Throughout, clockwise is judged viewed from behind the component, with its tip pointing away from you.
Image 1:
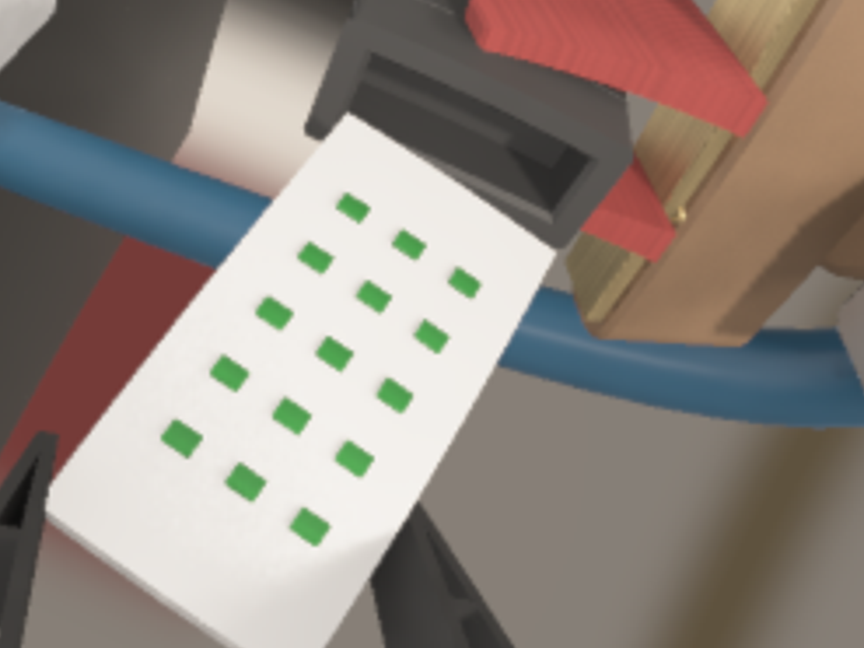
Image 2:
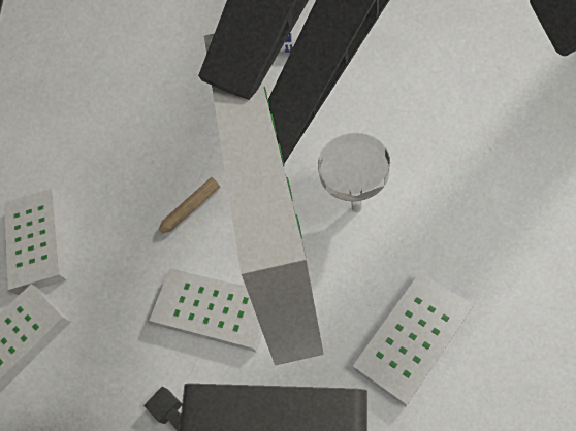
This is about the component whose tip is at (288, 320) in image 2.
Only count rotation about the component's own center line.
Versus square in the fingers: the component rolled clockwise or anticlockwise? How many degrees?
7° anticlockwise
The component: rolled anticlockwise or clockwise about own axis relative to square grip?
anticlockwise
